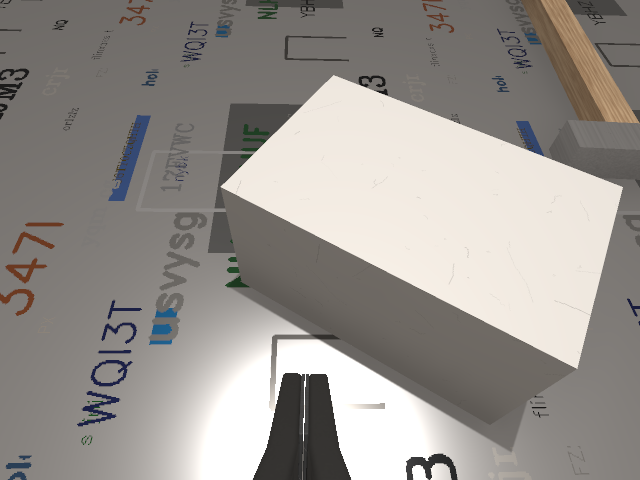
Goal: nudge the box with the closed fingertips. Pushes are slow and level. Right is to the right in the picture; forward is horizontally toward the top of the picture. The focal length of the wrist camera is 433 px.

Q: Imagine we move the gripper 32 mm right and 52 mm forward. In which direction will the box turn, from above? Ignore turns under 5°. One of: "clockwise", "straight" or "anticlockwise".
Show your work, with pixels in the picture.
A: The push goes from (304, 399) to (389, 260).
In the picture, it goes mostly up.
The center of mass is at (407, 240). Projected to the push's height, it's at (414, 220).
The push's line passes through the center of mass.
Pushing up, through the center of mass, slides it with almost no turn.
Answer: straight

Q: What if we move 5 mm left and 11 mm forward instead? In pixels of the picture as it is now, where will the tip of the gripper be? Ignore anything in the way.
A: (290, 364)

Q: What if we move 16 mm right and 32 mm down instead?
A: (345, 423)

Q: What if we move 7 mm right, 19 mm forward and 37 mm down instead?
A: (322, 376)

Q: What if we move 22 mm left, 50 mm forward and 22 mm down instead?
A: (253, 292)
